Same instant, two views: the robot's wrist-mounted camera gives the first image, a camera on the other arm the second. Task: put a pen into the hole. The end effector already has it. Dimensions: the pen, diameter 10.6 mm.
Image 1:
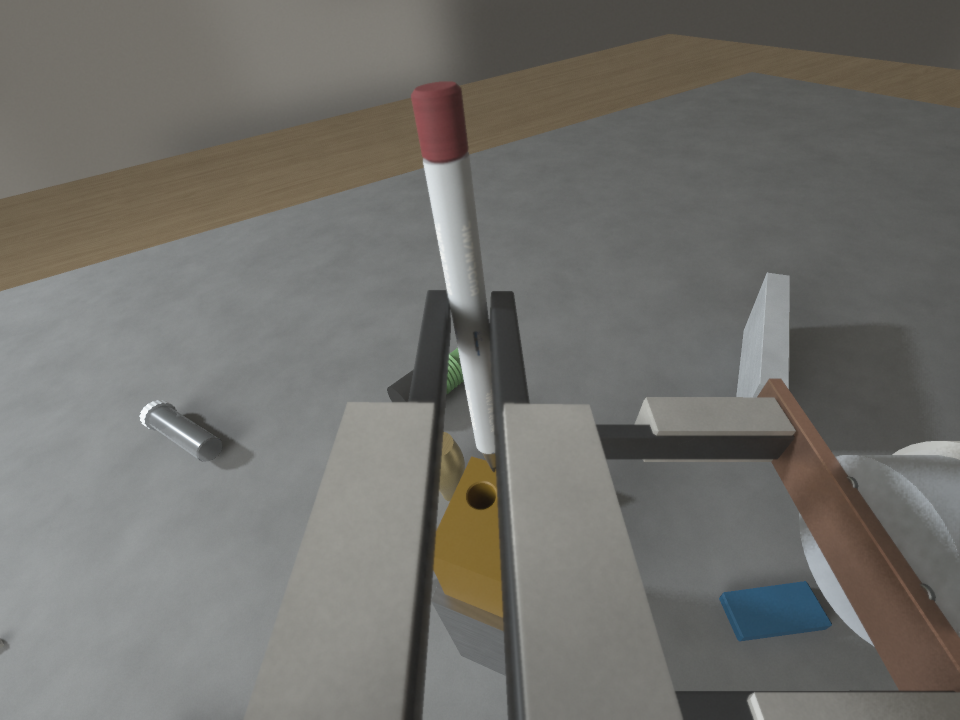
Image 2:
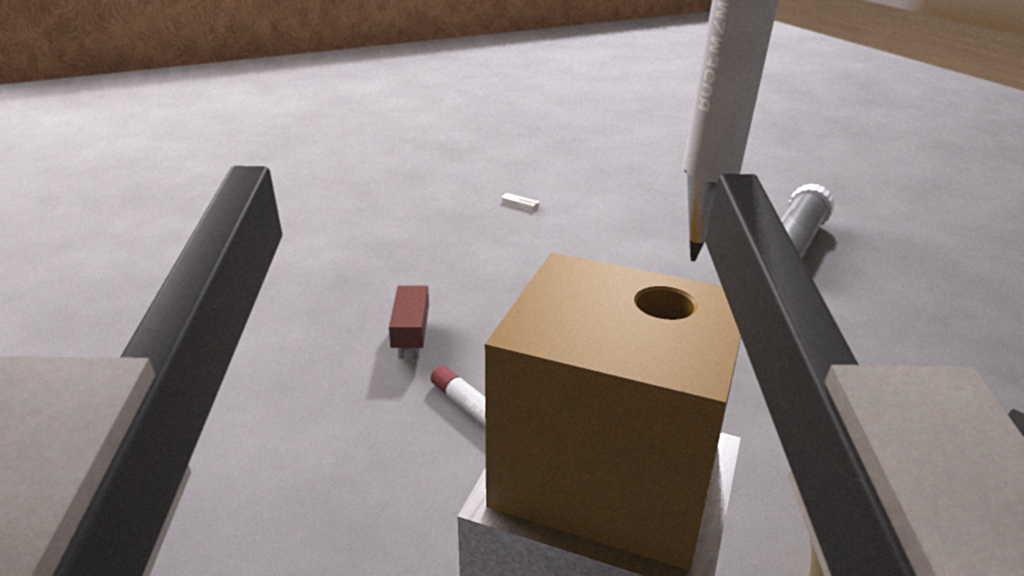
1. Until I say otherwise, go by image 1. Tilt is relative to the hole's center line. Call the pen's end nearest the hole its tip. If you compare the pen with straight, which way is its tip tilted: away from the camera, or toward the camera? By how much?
Toward the camera, 2 degrees
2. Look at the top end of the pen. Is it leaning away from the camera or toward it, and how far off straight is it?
Away from the camera, 2 degrees
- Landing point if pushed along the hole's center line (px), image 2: (683, 319)
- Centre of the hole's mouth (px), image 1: (481, 495)
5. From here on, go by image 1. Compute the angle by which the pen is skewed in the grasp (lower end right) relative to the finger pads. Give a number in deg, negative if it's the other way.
8
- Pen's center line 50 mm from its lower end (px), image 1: (481, 387)
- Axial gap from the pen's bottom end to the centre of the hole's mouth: 14.4 mm
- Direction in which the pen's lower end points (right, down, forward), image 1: [0.11, 0.74, 0.67]
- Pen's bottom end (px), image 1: (493, 471)
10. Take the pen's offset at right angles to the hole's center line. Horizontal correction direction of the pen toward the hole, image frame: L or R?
L
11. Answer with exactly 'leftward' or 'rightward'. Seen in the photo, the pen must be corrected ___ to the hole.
leftward
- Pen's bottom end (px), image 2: (693, 260)
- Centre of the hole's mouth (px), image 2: (665, 302)
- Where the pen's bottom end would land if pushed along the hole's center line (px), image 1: (496, 488)
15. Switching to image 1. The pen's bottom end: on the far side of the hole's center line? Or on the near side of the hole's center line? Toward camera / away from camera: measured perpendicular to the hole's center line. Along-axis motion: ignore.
Far side
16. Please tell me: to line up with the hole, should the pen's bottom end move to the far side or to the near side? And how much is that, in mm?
Near side, 1.6 mm
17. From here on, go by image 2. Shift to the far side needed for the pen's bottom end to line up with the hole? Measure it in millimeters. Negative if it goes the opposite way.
5.8
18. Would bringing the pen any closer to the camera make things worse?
Yes
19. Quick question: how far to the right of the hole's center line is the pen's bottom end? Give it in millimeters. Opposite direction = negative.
4.3
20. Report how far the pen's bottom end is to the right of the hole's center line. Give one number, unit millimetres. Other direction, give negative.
4.3
